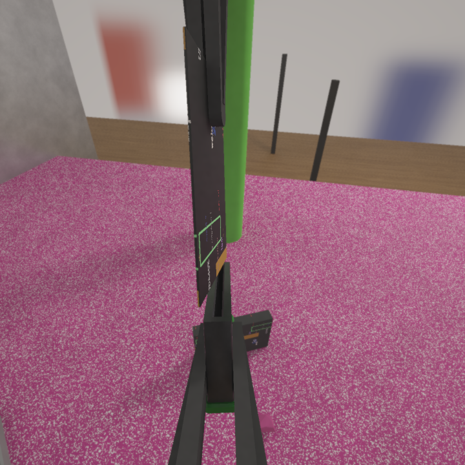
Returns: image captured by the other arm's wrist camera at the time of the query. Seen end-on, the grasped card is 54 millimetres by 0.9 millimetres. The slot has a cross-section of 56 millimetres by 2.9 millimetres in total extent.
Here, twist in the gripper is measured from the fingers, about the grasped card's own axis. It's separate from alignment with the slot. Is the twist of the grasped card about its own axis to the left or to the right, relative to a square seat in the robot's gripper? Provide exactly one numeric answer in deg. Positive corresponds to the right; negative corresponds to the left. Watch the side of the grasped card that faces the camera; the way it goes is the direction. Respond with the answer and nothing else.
0
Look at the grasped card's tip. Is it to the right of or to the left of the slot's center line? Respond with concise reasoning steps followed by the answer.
Tip at (215, 277), slot at (219, 284)
Gap along the axis ≈ 7.1 mm
Pushed straight in, it lands at (216, 291)
Its miss has a component of 3.9 px to the left
Scale that way ≈ 2.13 px/mm
Offset = 3.9 / 2.13 = 1.8 mm
Answer: left
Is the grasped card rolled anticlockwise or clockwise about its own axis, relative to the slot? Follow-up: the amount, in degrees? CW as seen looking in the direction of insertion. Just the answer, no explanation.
10° clockwise
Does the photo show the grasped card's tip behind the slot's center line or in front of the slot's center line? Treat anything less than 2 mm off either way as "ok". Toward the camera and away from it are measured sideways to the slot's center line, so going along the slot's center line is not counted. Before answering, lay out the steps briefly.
Tip at (215, 277), slot at (219, 284)
Gap along the axis ≈ 7.1 mm
Pushed straight in, it lands at (216, 291)
Its miss has a component of 7.1 px toward the viewer
Scale that way ≈ 0.93 px/mm
Offset = 7.1 / 0.93 = 7.6 mm
Answer: in front
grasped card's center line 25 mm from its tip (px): (213, 222)
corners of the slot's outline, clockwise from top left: (218, 264), (223, 264), (221, 315), (213, 316)
